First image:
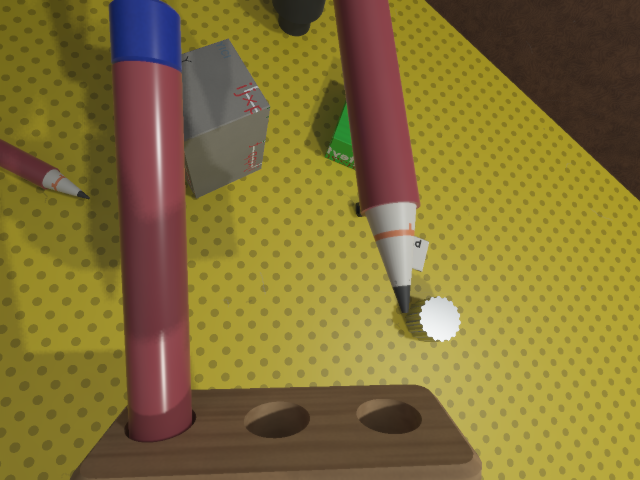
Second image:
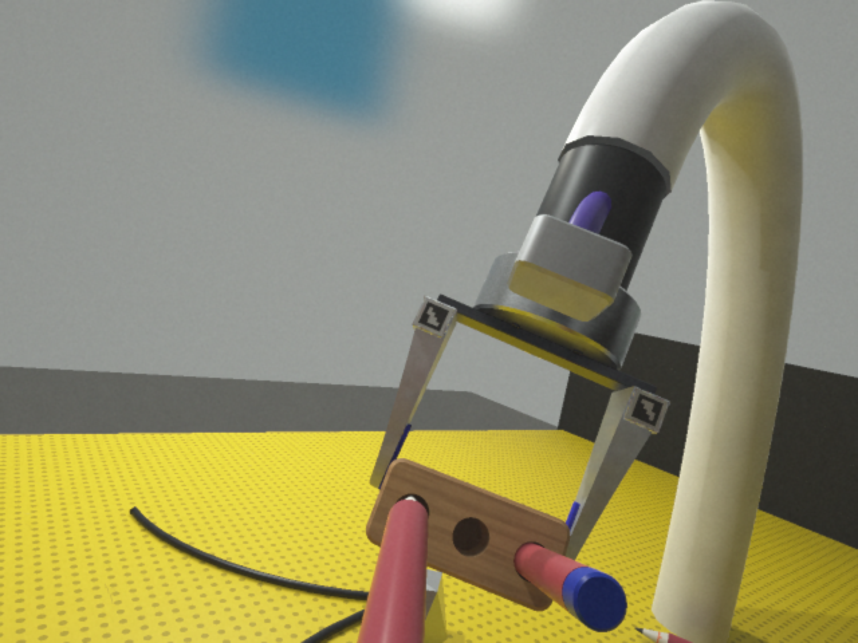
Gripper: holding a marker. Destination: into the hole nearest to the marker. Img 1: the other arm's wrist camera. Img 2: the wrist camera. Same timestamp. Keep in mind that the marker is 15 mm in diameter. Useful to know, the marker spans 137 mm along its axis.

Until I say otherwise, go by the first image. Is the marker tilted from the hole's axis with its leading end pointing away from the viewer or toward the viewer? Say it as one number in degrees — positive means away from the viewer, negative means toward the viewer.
-15
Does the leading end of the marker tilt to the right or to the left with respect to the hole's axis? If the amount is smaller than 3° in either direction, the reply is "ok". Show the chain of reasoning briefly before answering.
Leading end at [405, 312]
50 mm back along its center line: [377, 121]
If it were straight, that would be at [412, 98]
The difference has a component of 35.0 px to the left
At about 4.14 px/mm, that's 35.0 / 4.14 = 8.5 mm
Its tail end leans asin(8.5 / 50) = 10° that way, so its leading end points to the right
=> Right
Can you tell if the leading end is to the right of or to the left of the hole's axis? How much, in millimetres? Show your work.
Leading end at [405, 312], hole at [388, 415]
Gap along the axis ≈ 29.8 mm
Pushed straight in, it lands at [401, 429]
Its miss has a component of 13.2 px to the right
Scale that way ≈ 3.98 px/mm
Offset = 13.2 / 3.98 = 3.3 mm
=> Right, 3.3 mm
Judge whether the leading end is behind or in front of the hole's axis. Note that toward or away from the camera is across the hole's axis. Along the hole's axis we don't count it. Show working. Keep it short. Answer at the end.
Leading end at [405, 312], hole at [388, 415]
Gap along the axis ≈ 29.8 mm
Pushed straight in, it lands at [401, 429]
Its miss has a component of 12.7 px toward the viewer
Scale that way ≈ 2.14 px/mm
Offset = 12.7 / 2.14 = 5.9 mm
=> In front
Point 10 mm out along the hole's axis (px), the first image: [389, 379]
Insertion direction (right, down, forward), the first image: [-0.01, 0.99, 0.11]
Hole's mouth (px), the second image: [411, 512]
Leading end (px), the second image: [411, 497]
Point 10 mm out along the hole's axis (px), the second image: [410, 513]
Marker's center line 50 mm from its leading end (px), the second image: [404, 547]
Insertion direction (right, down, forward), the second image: [0.00, 0.32, 0.95]
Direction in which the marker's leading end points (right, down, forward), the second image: [0.01, 0.01, 1.00]
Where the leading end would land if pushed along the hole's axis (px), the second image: [413, 497]
